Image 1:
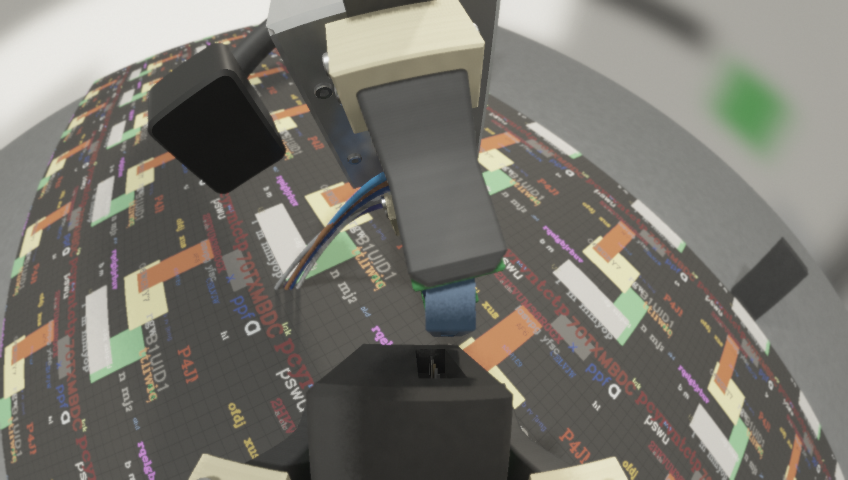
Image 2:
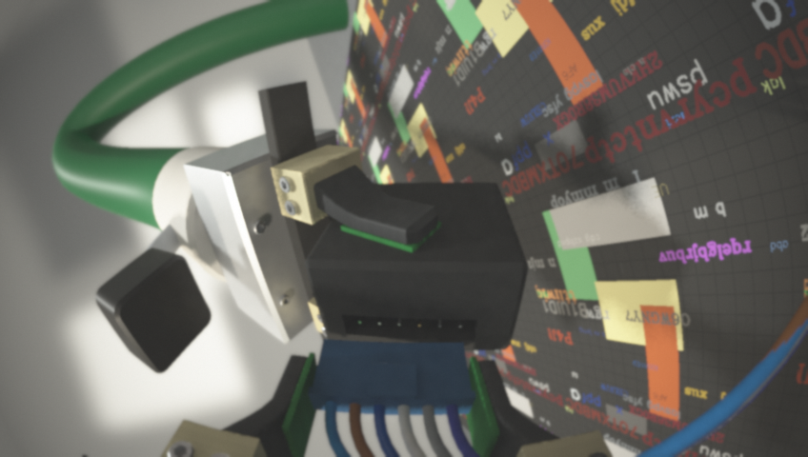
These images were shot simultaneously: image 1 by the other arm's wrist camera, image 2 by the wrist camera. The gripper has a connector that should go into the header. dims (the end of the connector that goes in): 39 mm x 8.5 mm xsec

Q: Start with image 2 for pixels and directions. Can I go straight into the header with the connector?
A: Not yet. Tilt the connector's tail end 7° to the left, pivoting on its leading end. Turn it 5° anticlockwise, as seen from its tail end. Shift the connector 3 mm to the right and 3 mm nearer to the camera. Then slide it straight in.
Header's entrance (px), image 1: (435, 360)
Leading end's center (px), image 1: (448, 334)
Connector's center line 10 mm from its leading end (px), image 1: (448, 291)
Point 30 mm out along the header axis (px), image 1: (435, 235)
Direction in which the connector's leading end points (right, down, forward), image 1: [-0.02, 0.96, -0.29]
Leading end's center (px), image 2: (393, 350)
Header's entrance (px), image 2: (408, 328)
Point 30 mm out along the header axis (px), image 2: (394, 421)
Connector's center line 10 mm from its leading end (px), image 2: (392, 380)
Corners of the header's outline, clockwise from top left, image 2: (341, 314), (477, 319), (474, 340), (346, 334)
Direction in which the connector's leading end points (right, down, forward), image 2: [0.02, -0.52, 0.85]
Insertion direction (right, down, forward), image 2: [0.15, -0.51, 0.85]
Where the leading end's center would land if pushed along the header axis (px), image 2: (396, 334)
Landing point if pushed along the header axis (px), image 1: (448, 362)
